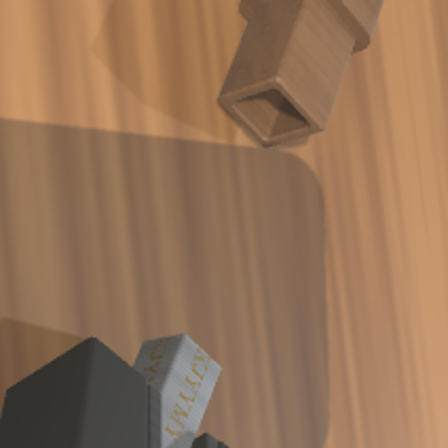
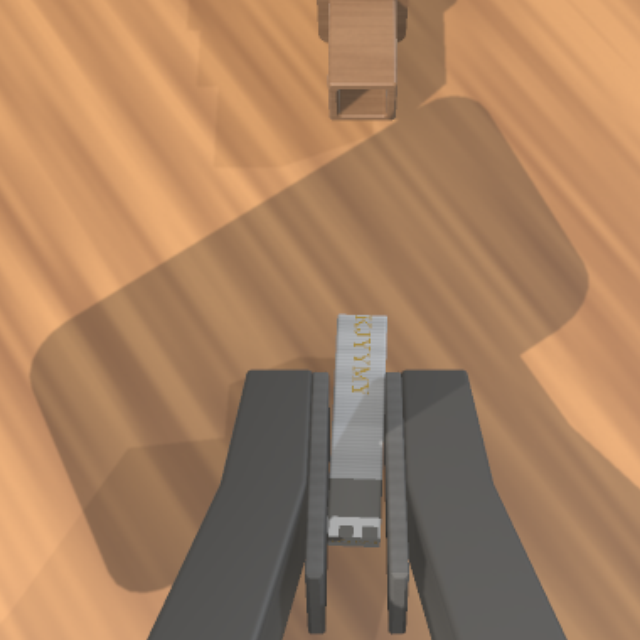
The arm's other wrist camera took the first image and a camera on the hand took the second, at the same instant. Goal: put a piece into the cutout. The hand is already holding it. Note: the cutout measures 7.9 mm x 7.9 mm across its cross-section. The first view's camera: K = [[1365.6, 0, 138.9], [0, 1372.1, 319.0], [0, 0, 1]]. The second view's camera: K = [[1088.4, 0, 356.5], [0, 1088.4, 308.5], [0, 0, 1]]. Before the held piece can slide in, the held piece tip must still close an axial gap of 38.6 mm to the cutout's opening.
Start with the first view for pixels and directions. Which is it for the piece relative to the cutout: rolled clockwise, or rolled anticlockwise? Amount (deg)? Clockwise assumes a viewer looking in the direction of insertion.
Anticlockwise, 0.2°
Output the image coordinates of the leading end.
[182, 355]
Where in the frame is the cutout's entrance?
[270, 115]
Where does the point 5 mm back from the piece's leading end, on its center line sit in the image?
[168, 389]
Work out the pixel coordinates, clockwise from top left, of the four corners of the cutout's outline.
[231, 104], [275, 89], [310, 127], [266, 140]
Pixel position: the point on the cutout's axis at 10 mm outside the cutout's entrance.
[249, 173]
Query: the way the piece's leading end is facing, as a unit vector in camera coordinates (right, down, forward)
[0.35, -0.80, 0.49]
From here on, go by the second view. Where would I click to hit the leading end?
[362, 324]
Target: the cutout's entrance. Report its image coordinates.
[362, 103]
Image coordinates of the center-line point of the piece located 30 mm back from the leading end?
[354, 524]
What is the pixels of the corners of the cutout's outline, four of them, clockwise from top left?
[338, 90], [387, 90], [386, 116], [338, 116]
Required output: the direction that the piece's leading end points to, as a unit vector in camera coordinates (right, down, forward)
[0.04, -0.93, 0.37]
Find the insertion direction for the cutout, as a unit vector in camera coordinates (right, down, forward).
[0.00, -0.93, 0.37]
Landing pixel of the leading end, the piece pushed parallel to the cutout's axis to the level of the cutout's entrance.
[361, 103]
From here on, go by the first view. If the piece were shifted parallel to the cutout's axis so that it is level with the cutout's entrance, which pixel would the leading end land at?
[270, 114]
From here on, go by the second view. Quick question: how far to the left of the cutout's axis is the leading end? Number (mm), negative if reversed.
0.1
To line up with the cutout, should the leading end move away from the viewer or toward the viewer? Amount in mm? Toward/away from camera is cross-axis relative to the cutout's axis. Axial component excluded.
Away, 0.1 mm
